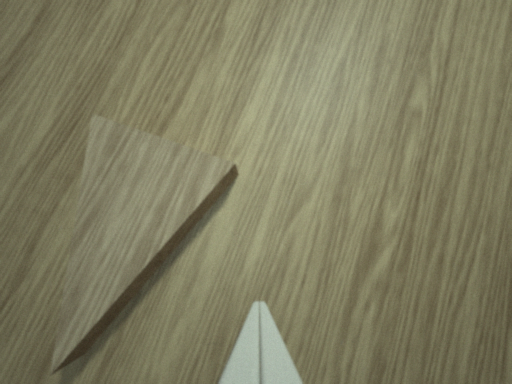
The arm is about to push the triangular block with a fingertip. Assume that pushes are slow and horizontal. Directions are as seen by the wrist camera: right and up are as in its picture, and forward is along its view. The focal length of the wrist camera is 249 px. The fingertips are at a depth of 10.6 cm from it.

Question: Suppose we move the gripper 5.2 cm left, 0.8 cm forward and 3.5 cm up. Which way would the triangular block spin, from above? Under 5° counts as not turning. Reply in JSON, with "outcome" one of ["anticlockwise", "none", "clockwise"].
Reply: {"outcome": "none"}
